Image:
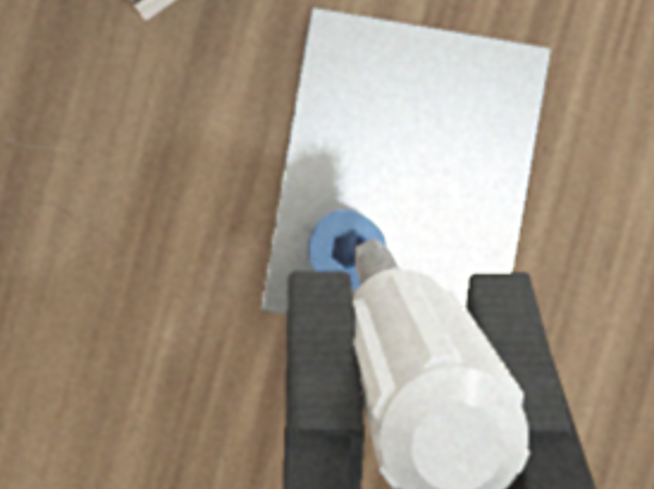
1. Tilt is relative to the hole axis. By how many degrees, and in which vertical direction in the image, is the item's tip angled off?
6° up
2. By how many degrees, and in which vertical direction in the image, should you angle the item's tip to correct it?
6° down
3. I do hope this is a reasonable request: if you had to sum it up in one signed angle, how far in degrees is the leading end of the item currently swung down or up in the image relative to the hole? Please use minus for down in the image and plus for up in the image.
+6°
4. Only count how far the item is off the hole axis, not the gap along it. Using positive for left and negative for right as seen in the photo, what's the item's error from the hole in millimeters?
-1 mm
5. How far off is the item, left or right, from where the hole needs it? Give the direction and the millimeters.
1 mm right
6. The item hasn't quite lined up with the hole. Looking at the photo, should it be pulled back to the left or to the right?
It should be pulled back to the left.
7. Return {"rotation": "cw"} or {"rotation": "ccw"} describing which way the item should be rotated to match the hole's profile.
{"rotation": "cw"}
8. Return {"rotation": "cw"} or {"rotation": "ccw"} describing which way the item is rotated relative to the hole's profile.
{"rotation": "ccw"}
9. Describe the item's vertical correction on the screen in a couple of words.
Move it down
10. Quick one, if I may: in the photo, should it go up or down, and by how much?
Down, 1 mm
